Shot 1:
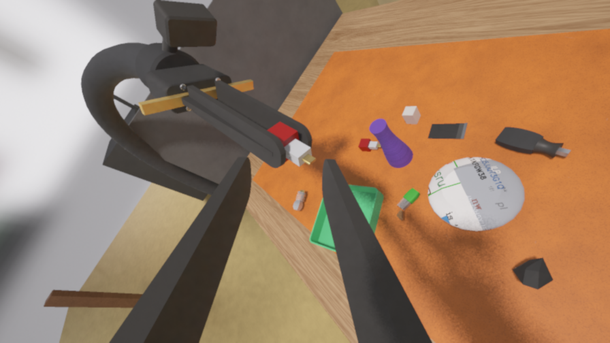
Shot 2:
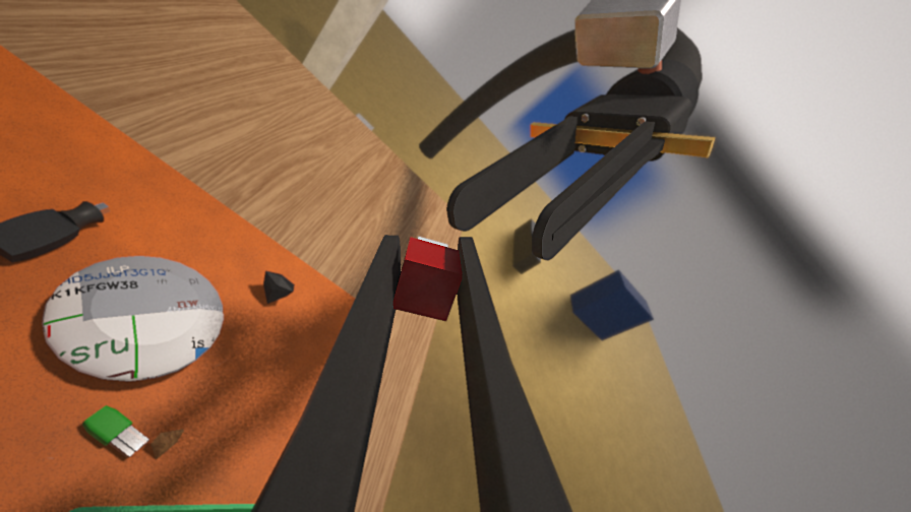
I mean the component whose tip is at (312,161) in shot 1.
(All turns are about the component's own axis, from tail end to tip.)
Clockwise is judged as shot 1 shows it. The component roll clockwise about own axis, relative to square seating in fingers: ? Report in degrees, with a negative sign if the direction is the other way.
-15

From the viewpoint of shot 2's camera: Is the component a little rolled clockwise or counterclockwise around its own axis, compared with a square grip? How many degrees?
15° clockwise

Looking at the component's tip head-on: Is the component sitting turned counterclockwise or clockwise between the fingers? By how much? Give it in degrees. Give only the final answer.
15° counterclockwise

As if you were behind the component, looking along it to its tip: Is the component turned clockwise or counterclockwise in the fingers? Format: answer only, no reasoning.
clockwise
